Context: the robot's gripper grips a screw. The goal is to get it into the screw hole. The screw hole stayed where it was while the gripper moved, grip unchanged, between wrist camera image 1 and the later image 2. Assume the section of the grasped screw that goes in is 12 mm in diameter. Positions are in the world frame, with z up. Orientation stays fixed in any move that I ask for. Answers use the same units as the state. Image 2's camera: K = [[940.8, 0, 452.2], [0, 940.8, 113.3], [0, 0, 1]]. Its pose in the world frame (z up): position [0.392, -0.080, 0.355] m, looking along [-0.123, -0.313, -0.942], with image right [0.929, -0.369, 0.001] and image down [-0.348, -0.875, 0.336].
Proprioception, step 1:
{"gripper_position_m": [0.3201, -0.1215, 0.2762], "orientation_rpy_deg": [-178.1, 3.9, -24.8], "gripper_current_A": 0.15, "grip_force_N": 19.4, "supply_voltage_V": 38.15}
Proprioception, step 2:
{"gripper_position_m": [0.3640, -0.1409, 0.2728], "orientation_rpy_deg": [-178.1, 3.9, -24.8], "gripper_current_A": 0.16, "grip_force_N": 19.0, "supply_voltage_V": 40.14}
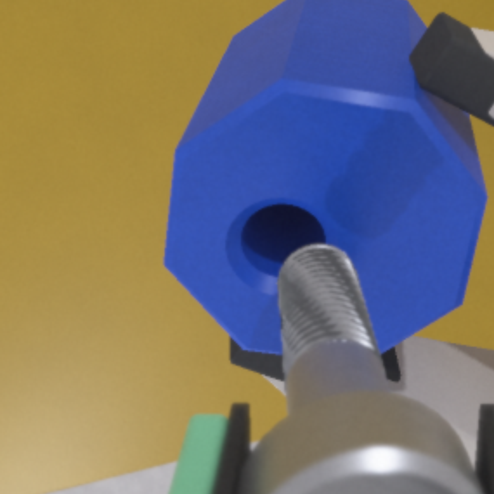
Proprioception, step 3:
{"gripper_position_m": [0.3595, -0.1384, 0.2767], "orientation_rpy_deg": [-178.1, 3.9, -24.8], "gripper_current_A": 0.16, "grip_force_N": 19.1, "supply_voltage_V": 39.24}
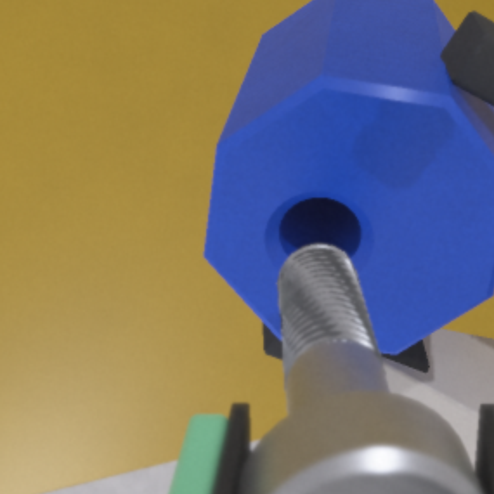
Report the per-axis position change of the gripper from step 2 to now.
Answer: [-0.0045, 0.0025, 0.0039]
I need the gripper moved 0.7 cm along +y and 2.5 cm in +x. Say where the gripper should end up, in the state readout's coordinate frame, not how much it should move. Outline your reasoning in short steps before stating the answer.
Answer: Now at [0.3595, -0.1384, 0.2767]
Move by [0.0250, 0.0070, 0.0000]
x: 0.3595 + 0.0250 = 0.3845
y: -0.1384 + 0.0070 = -0.1314
z: 0.2767 + 0.0000 = 0.2767
So: [0.3845, -0.1314, 0.2767]
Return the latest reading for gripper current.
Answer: 0.16 A
